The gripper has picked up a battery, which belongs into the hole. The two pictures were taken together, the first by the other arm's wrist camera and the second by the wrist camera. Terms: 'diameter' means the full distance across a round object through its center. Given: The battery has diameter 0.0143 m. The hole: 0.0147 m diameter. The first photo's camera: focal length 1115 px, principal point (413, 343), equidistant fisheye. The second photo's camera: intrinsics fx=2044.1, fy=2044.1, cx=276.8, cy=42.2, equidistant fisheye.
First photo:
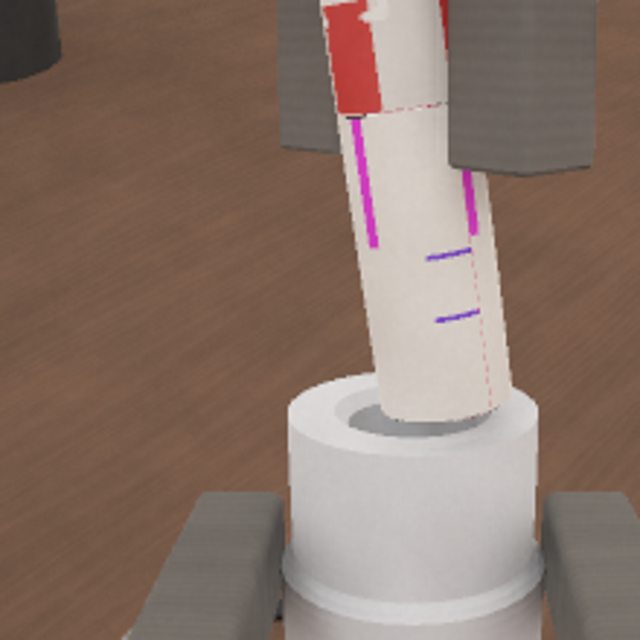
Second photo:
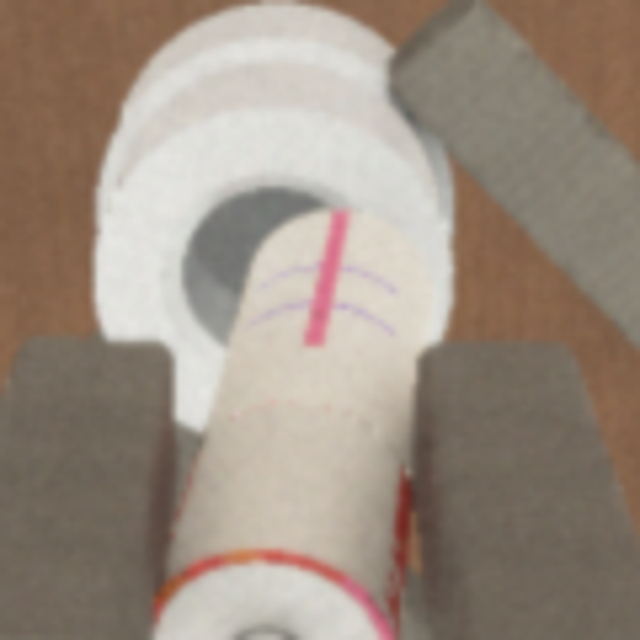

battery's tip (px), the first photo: (446, 401)
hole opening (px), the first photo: (413, 409)
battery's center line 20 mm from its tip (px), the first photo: (422, 220)
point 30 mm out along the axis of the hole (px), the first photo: (413, 140)
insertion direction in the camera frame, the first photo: [0.00, 0.96, 0.28]
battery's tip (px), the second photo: (340, 293)
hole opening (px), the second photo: (273, 281)
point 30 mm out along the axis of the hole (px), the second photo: (266, 429)
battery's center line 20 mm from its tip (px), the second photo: (317, 412)
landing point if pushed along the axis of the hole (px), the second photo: (340, 283)
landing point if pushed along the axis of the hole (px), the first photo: (446, 420)
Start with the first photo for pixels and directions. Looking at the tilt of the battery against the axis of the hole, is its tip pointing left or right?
right
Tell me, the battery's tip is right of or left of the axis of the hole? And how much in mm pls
4 mm right
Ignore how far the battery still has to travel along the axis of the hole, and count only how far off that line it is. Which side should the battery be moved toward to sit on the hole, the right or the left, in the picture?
left
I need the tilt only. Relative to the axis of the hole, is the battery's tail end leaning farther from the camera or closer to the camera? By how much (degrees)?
0 degrees
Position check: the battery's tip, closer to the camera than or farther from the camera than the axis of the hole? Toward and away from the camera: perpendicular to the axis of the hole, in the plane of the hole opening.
closer
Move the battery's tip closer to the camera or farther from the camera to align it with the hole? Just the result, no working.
farther
